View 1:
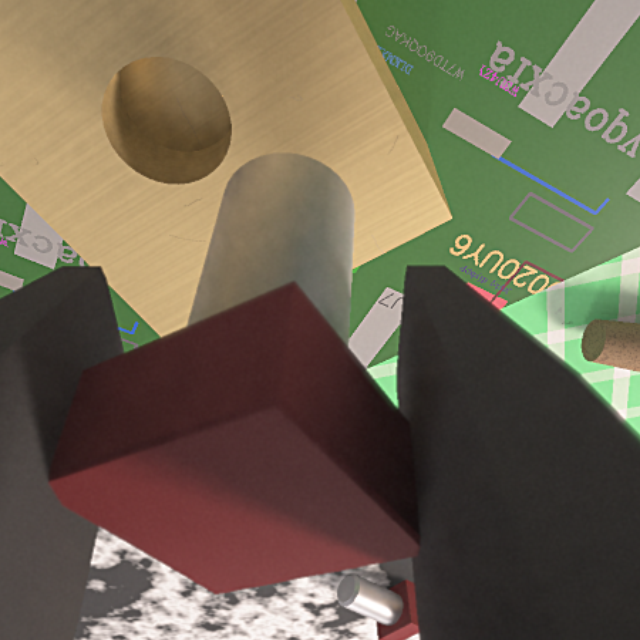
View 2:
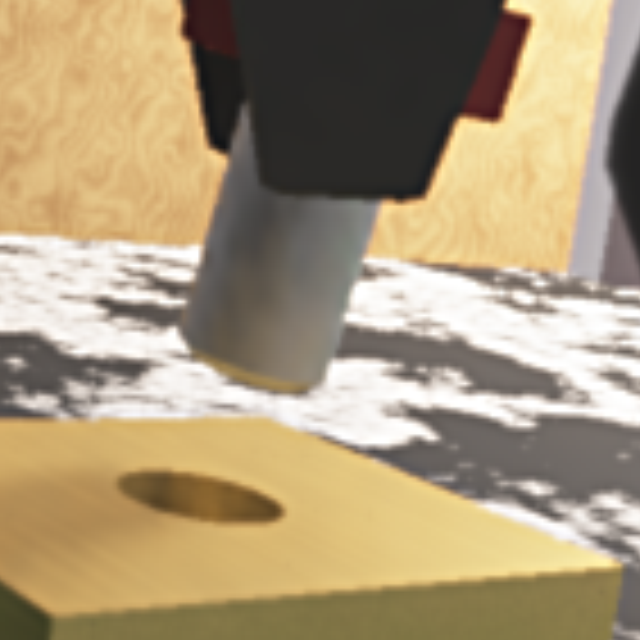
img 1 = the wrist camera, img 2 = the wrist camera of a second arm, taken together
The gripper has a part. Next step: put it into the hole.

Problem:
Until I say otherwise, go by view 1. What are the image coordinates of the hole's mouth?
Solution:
[167, 124]
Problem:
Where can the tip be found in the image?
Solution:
[290, 204]
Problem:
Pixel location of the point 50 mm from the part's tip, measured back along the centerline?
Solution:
[241, 510]
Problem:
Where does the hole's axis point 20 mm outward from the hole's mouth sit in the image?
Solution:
[143, 184]
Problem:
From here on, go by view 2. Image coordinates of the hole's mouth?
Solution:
[199, 496]
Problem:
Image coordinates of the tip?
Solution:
[247, 368]
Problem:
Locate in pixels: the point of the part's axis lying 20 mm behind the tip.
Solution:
[292, 217]
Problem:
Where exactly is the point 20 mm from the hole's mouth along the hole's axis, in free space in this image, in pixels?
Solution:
[223, 327]
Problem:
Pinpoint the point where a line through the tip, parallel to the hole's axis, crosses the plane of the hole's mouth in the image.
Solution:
[234, 459]
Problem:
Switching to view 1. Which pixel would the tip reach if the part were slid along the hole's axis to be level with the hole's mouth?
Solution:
[291, 169]
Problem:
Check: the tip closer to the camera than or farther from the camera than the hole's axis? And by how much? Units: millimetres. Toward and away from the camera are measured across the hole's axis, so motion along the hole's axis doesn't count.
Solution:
farther, 2 mm
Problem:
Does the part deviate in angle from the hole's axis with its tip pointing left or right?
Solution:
right
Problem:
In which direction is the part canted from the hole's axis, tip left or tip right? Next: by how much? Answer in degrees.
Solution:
right, 2 degrees
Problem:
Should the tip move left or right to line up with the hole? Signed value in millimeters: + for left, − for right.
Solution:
+20
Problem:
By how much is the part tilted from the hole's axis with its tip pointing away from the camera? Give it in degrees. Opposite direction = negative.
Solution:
-8
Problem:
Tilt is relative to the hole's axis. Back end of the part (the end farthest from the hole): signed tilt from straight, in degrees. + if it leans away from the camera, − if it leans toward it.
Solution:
8°
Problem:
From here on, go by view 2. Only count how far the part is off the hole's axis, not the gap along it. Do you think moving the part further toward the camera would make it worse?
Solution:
No
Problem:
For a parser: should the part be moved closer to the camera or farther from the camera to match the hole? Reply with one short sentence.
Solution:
It should be moved closer to the camera.
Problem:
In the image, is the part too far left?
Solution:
No
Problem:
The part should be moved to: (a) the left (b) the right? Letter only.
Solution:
a
